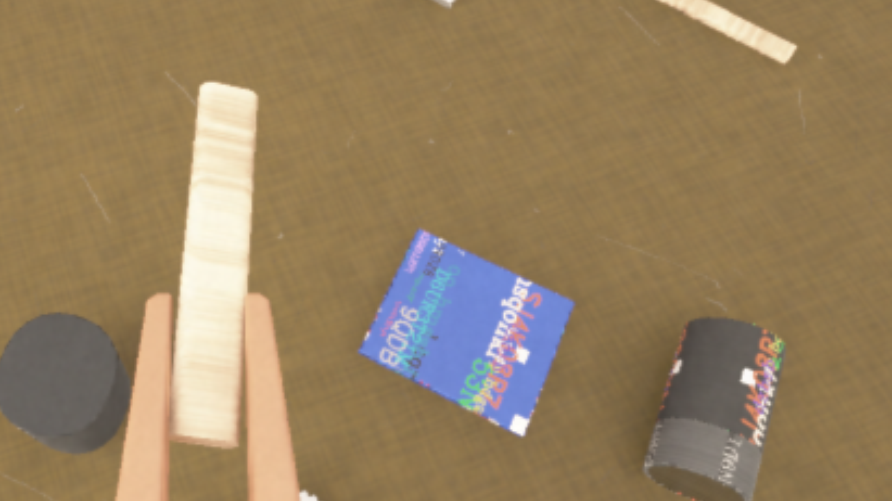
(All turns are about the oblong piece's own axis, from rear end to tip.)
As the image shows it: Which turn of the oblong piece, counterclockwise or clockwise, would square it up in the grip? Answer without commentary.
counterclockwise

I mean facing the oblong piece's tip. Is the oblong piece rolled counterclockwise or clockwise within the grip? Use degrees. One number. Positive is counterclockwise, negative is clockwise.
14

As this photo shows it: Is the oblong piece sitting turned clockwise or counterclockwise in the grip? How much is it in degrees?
clockwise, 14 degrees
